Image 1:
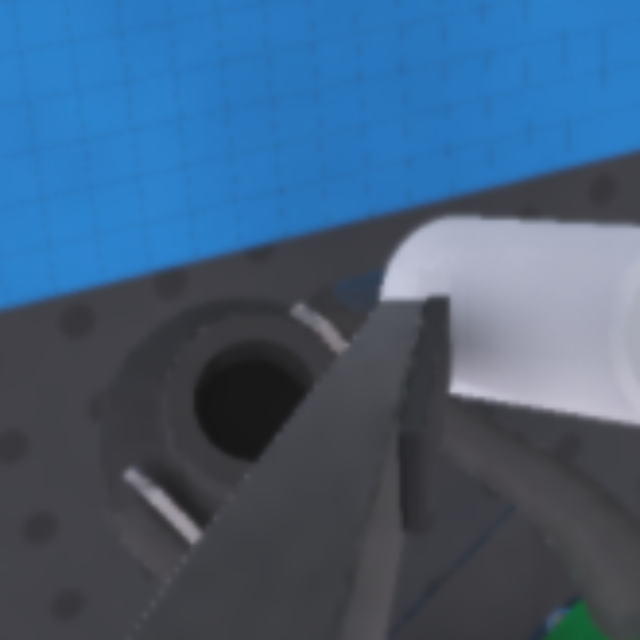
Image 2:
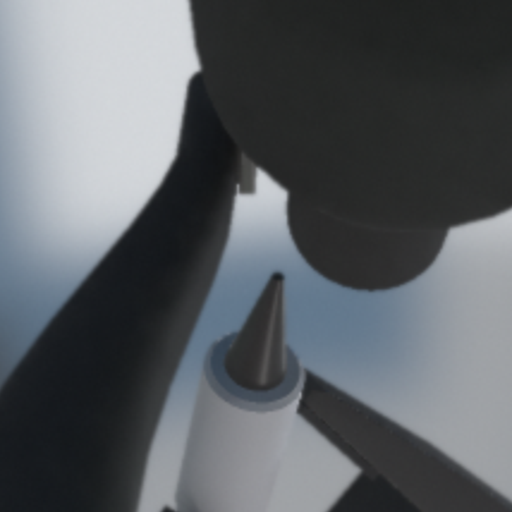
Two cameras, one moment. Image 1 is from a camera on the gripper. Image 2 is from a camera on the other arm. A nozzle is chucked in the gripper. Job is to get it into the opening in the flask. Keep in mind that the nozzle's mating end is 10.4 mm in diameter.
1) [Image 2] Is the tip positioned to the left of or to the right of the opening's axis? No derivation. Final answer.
Left
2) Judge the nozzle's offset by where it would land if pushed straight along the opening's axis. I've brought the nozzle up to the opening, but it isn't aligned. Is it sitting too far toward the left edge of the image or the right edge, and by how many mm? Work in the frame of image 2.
The left edge, 11.5 mm
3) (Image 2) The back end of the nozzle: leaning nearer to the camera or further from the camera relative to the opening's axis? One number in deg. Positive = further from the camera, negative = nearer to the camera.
-29
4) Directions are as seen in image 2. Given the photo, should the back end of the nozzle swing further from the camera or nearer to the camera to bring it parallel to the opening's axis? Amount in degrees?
Further, 29°
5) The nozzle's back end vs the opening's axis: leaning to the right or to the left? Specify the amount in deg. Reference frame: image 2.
Left, 7°
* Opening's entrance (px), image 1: (256, 400)
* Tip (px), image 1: (341, 292)
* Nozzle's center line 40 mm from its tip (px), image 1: (573, 317)
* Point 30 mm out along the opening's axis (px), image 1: (266, 368)
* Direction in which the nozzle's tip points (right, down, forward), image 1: [-0.60, -0.10, 0.80]
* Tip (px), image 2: (278, 276)
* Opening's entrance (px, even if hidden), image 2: (367, 212)
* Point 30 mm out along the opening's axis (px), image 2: (352, 285)
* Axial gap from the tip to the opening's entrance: 26.9 mm
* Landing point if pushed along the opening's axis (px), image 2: (279, 210)
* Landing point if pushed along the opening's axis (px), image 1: (324, 329)
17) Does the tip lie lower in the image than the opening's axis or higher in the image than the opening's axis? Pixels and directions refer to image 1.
Higher
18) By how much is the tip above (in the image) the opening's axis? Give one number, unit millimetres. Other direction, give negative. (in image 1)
+8.6
